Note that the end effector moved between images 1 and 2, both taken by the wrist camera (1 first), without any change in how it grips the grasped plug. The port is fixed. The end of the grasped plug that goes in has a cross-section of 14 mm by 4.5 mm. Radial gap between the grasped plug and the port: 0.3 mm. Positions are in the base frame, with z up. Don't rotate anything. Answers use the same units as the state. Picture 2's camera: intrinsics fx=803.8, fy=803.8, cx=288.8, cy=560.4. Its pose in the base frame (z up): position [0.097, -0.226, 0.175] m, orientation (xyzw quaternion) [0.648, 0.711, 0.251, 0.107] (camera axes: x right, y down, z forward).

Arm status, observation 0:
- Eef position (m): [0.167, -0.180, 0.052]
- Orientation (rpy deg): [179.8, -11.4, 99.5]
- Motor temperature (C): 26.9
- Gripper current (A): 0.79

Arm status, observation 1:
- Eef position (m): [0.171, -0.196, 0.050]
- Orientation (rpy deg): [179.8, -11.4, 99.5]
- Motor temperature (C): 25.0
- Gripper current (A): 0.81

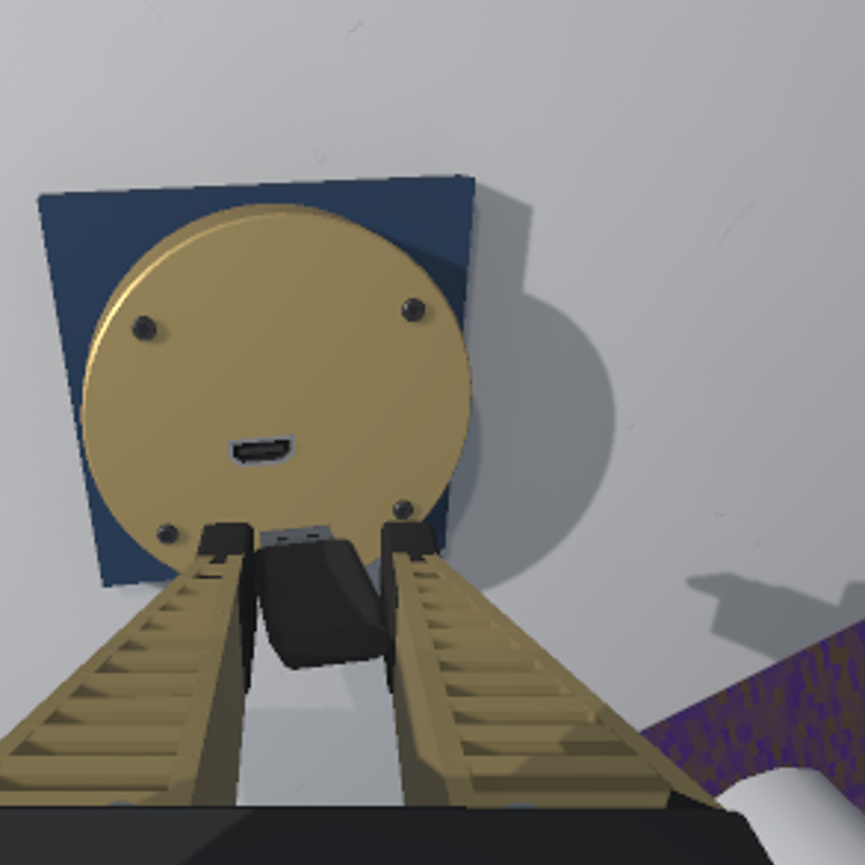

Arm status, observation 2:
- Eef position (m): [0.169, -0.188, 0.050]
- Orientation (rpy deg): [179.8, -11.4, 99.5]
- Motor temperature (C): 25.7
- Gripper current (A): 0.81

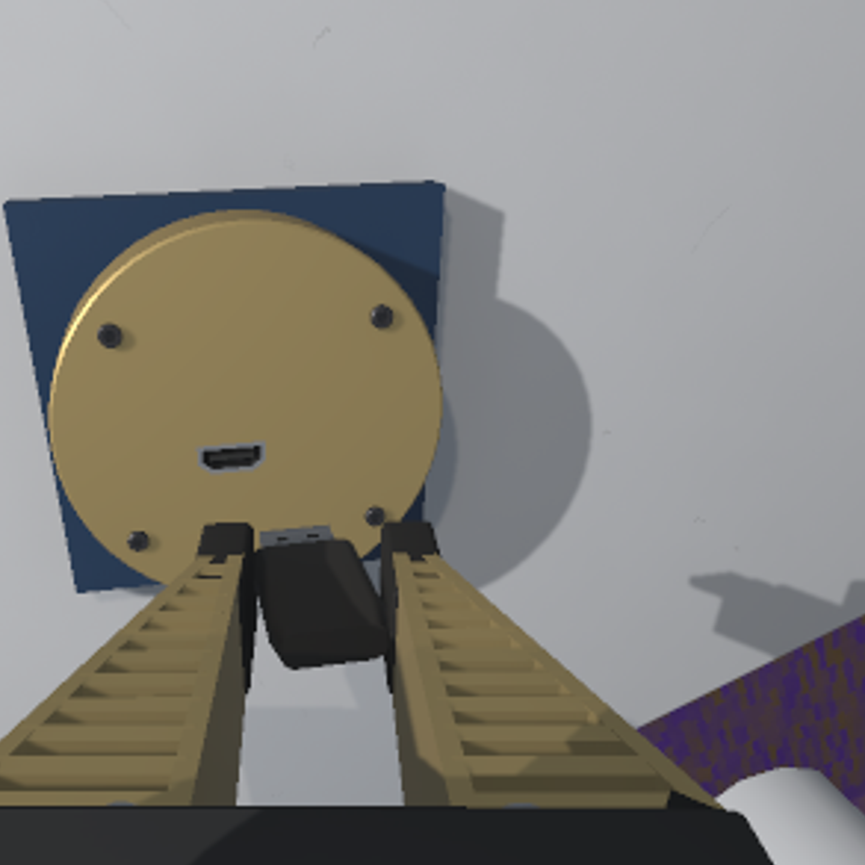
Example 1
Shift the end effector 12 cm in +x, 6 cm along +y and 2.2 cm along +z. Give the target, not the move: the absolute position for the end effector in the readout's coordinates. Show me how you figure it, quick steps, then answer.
Now at [0.169, -0.188, 0.050]
Move by [0.120, 0.060, 0.022]
x: 0.169 + 0.120 = 0.289
y: -0.188 + 0.060 = -0.128
z: 0.050 + 0.022 = 0.072
Answer: [0.289, -0.128, 0.072]

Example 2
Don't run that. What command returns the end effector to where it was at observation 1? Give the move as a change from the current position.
[0.002, -0.008, 0.000]

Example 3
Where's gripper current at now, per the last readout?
0.81 A
